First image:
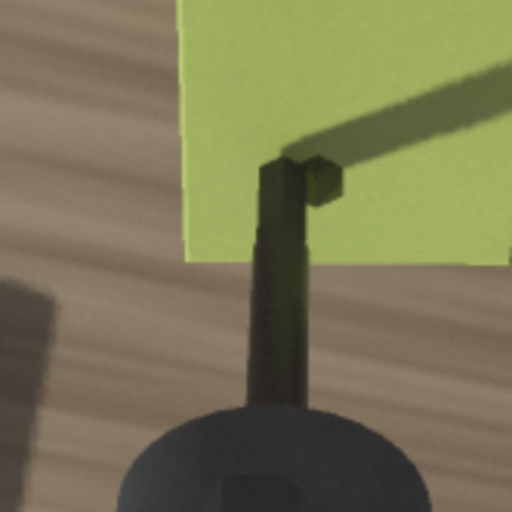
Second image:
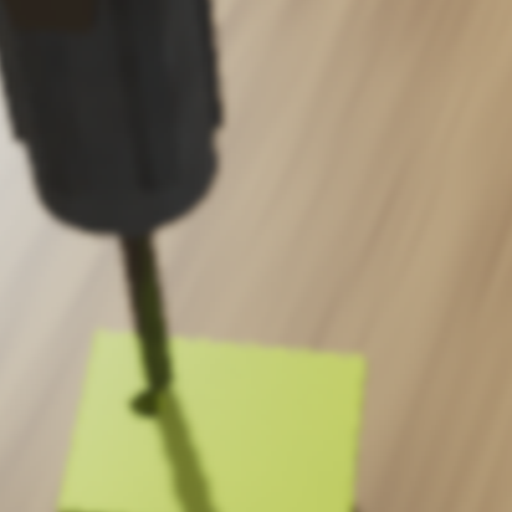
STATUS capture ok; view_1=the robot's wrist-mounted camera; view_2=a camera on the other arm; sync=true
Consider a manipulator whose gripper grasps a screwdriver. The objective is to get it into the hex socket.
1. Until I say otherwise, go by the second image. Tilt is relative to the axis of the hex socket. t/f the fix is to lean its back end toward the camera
true

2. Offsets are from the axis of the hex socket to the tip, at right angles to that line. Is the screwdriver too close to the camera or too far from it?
Too far

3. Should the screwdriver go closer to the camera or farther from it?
Closer

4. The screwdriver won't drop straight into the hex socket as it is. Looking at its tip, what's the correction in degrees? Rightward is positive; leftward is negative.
-4°

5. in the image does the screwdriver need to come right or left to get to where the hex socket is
left

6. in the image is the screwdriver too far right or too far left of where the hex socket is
too far right

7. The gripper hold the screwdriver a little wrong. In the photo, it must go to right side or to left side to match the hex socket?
Left side
